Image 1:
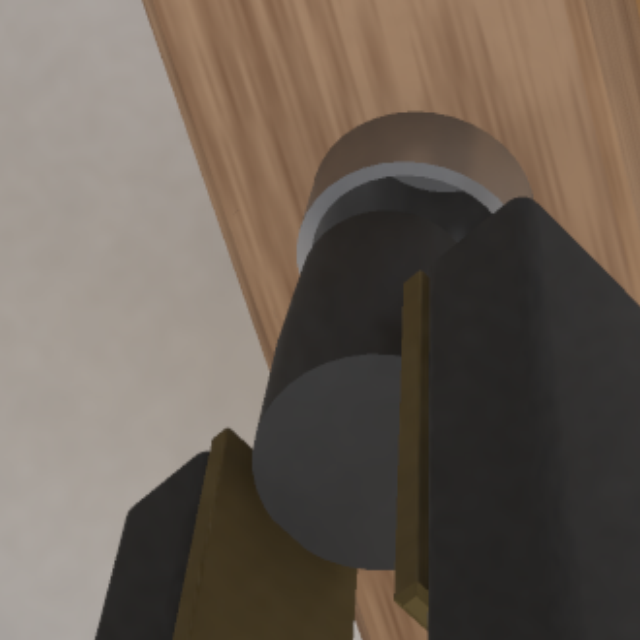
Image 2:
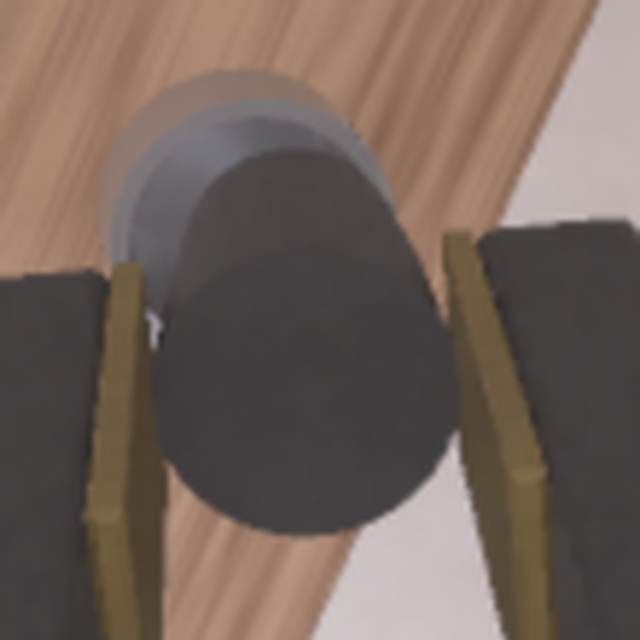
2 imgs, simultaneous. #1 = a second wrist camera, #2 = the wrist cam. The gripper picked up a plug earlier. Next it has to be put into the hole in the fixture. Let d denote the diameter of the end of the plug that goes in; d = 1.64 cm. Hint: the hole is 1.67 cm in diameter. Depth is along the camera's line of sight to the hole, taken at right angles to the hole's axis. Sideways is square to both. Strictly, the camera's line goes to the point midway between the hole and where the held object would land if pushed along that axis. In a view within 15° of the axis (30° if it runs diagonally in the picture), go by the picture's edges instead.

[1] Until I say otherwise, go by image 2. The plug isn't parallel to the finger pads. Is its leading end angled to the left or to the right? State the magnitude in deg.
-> 0°
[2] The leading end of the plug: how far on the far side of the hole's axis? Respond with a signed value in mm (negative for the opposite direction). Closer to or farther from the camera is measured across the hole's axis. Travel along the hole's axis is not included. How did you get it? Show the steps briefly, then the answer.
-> Image 2: leading end at [291, 252], hole at [254, 239]
Image 1: leading end at [387, 288], hole at [412, 262]
Let g be the gap along the axis, d the offset away from image 2's camera, and s the offset to the right in image 2
s ≈ 1.7 mm
In image 2 it looks 1.9 mm out along the axis: 0.34 g + 0.94 d - 0.01 s = 1.9
In image 1 it looks 2.4 mm out along the axis: 0.57 g - 0.23 d + 0.79 s = 2.4
Solving: g = 2.3 mm, d = 1.2 mm
Answer: 1.2
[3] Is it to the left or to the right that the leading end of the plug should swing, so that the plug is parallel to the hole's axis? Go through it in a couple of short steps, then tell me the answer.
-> Leading end at [291, 252]
20 mm back along its center line: [303, 366]
If it were straight, that would be at [351, 358]
The difference has a component of 46.1 px to the left
At about 17.45 px/mm, that's 46.1 / 17.45 = 2.6 mm
Its tail end leans asin(2.6 / 20) = 7° that way, so its leading end points to the right
Answer: Left
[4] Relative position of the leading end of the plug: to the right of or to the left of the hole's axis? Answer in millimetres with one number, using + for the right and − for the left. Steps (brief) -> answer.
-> Leading end at [291, 252], hole at [254, 239]
Gap along the axis ≈ 2.3 mm
Pushed straight in, it lands at [285, 241]
Its miss has a component of 26.6 px to the right
Scale that way ≈ 15.21 px/mm
Offset = 26.6 / 15.21 = 1.7 mm
Answer: 1.7
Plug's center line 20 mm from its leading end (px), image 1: [380, 429]
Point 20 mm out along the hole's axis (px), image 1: [382, 420]
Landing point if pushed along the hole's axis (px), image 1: [390, 272]
